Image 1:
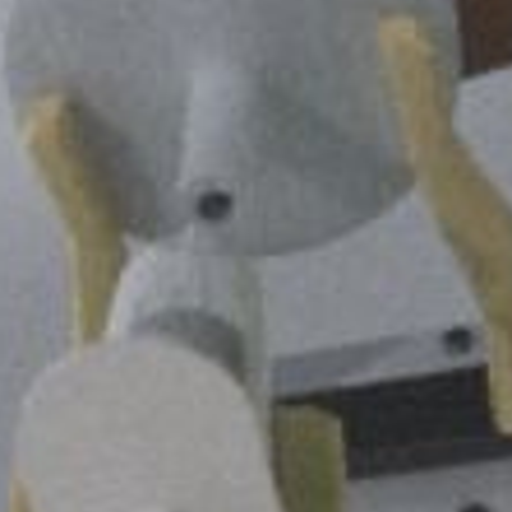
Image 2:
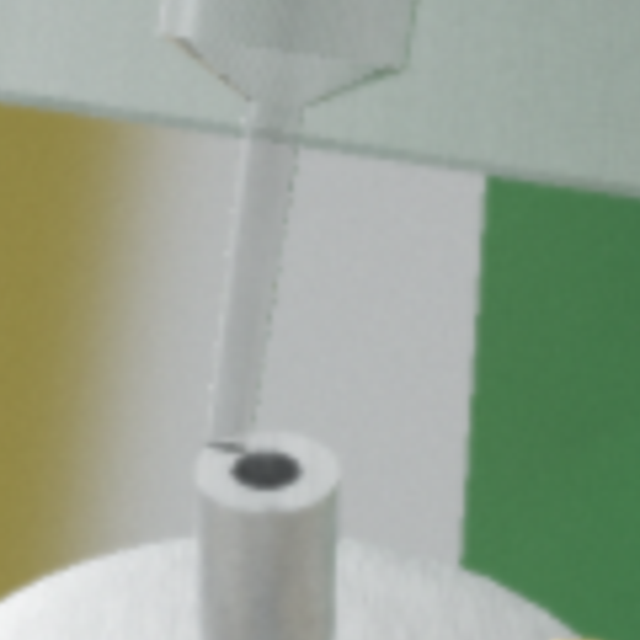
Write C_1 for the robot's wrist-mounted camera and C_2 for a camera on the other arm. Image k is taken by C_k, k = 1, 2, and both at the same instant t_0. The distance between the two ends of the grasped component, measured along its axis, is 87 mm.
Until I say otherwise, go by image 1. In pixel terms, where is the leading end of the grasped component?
x=198, y=236
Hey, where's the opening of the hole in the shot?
x=216, y=207
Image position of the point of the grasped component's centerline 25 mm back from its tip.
x=190, y=312
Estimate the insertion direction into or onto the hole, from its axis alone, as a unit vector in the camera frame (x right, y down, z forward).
[0.09, -0.65, 0.75]
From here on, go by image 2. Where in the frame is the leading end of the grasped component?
x=227, y=447
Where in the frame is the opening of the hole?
x=266, y=470
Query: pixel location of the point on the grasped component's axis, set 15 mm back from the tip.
x=261, y=204
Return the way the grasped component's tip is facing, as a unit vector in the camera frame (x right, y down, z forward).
[-0.14, 0.96, 0.23]
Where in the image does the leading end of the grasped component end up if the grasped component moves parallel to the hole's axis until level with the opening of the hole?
x=228, y=482
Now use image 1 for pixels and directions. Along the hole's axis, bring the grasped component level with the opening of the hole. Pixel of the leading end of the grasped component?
x=199, y=221
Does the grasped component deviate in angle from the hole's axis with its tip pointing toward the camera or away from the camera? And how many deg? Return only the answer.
away, 22°
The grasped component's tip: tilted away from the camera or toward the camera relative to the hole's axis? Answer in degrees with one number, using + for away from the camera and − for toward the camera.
22
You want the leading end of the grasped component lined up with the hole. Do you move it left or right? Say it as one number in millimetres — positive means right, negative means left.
1.7
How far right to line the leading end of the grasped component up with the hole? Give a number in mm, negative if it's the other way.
1.7
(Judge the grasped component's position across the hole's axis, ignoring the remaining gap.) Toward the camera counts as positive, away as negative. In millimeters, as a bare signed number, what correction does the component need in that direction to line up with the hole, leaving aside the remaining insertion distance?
2.2
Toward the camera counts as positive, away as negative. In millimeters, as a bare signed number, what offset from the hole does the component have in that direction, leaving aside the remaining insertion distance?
-2.2
